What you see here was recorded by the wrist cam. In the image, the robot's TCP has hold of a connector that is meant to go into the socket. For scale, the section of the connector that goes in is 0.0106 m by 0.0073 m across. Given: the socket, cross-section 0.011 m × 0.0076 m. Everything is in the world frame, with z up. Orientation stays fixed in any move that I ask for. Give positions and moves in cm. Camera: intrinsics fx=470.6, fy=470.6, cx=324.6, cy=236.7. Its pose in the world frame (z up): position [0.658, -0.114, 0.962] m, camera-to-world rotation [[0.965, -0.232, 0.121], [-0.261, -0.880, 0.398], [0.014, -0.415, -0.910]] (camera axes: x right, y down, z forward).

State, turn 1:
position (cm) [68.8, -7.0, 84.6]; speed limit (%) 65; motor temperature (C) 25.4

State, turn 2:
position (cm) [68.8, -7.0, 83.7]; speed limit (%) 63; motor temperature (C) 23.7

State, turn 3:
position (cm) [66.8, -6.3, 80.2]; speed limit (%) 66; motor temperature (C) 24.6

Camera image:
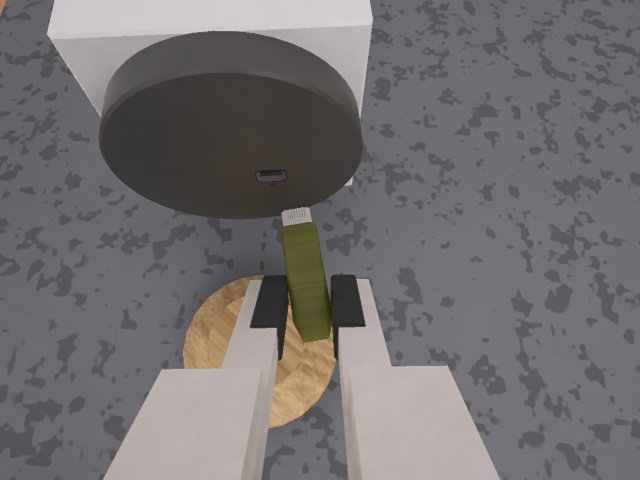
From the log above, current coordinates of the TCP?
[66.8, -6.3, 80.2]
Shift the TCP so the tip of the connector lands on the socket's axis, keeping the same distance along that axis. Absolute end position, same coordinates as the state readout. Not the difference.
[66.0, -6.1, 80.5]
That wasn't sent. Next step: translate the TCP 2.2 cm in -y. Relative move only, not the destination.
[0.0, -2.2, 0.0]
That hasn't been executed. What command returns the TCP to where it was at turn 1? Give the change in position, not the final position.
[2.0, -0.7, 4.4]
